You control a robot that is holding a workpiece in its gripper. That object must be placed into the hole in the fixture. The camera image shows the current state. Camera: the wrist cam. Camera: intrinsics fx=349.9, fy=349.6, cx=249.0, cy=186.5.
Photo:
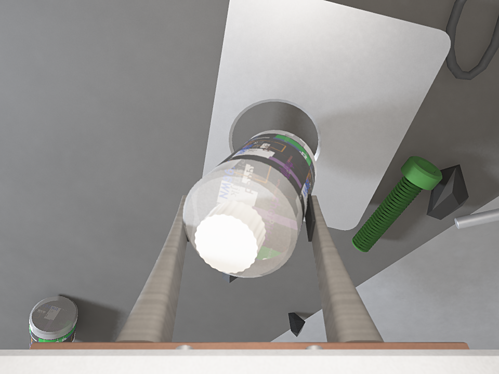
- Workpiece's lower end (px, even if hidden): [276, 168]
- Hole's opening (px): [274, 143]
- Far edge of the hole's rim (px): [271, 179]
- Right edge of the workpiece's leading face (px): [313, 174]
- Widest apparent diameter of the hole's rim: 86 px
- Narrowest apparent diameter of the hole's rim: 77 px
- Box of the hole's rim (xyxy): [231, 102, 318, 179]
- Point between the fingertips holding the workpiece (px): [249, 204]
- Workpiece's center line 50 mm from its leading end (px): [254, 202]
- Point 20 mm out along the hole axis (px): [272, 159]
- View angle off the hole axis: 28 deg
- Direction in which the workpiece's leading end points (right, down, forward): [0.27, -0.34, 0.90]
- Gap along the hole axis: 0.0257 m
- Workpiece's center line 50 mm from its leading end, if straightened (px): [272, 227]
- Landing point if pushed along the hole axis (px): [278, 146]

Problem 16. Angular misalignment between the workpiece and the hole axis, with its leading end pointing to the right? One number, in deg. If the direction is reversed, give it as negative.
+10

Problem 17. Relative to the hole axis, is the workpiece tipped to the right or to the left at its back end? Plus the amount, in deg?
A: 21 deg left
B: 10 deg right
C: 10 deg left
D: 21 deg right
C

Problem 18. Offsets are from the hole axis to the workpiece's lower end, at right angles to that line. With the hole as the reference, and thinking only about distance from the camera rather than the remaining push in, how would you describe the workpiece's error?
Further from the camera than the target

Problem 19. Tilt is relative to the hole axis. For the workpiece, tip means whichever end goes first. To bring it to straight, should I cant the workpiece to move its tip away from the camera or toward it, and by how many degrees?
Tip toward the camera, 14°

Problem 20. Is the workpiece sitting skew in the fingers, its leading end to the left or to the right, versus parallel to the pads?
Right
